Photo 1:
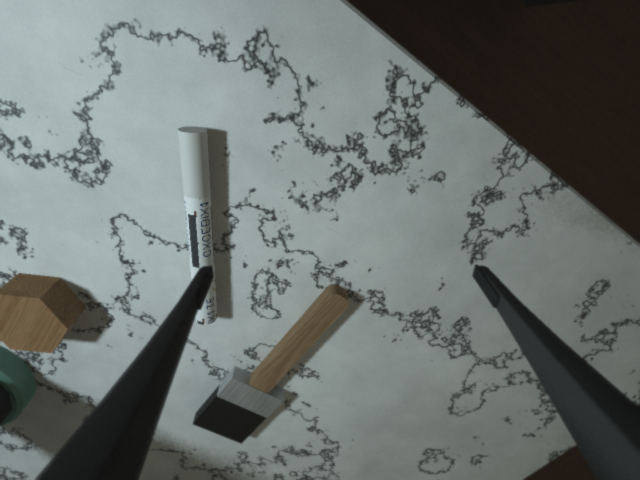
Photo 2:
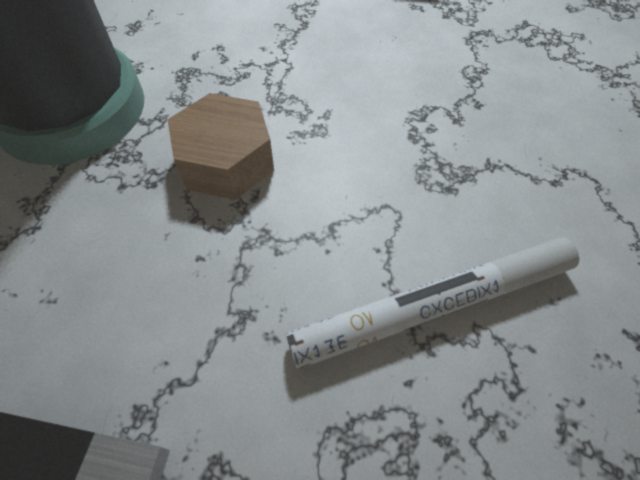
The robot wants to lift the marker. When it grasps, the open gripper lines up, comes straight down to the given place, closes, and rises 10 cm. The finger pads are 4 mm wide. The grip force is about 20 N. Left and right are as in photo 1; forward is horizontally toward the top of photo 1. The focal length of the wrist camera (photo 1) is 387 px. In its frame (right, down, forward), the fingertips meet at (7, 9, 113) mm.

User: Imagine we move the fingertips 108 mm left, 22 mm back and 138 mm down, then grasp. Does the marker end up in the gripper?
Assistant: Yes.
